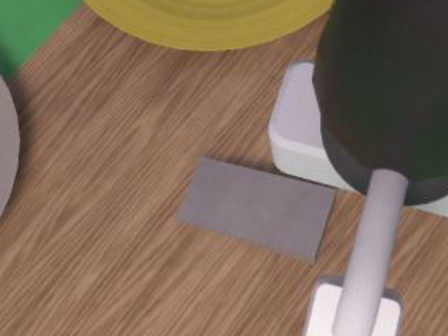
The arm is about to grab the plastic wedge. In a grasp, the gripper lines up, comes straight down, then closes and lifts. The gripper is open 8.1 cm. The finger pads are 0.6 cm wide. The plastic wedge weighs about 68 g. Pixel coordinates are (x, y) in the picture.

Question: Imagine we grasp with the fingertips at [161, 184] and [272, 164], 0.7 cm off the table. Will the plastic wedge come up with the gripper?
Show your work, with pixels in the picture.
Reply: Way in: clear.
The fingers overlap it by 0.5 cm from their tips.
They meet a corner or a slope.
That's too steep for friction to hold.
Answer: No.
